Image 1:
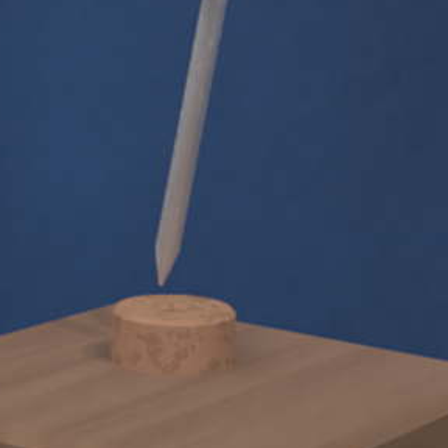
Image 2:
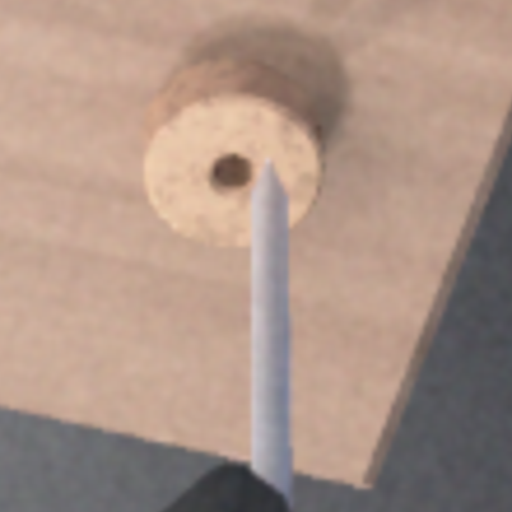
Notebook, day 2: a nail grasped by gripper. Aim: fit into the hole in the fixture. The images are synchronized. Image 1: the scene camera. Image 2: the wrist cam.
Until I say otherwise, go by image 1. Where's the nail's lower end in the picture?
(160, 284)
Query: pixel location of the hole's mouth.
(174, 307)
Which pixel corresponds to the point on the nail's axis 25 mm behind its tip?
(207, 35)
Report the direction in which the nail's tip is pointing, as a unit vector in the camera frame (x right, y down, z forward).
[-0.18, 0.98, 0.13]
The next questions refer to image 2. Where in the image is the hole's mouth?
(234, 175)
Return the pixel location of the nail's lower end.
(268, 159)
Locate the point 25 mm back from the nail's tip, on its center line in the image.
(271, 449)
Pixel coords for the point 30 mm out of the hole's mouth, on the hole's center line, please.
(259, 459)
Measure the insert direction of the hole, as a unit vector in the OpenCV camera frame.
[0.05, -0.48, 0.88]
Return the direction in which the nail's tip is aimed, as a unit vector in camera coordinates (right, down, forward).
[0.09, -0.63, 0.78]
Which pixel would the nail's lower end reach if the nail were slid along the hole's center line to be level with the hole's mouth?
(267, 147)
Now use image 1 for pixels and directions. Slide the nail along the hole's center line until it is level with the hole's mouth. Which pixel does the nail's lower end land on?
(160, 300)
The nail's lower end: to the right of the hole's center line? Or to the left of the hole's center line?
Left
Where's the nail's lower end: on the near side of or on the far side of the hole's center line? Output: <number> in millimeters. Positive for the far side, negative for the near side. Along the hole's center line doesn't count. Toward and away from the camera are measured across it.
2.7
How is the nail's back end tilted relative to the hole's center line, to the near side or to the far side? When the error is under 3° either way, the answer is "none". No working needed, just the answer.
Near side
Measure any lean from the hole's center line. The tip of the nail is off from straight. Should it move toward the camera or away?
toward
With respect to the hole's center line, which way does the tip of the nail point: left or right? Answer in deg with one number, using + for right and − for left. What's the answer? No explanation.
-9
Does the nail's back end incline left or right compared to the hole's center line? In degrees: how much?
Right, 9°
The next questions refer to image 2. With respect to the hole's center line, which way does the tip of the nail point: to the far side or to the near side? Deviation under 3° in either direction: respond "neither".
Near side
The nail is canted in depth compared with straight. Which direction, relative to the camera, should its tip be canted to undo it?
Away from the camera
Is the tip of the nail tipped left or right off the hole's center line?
Right
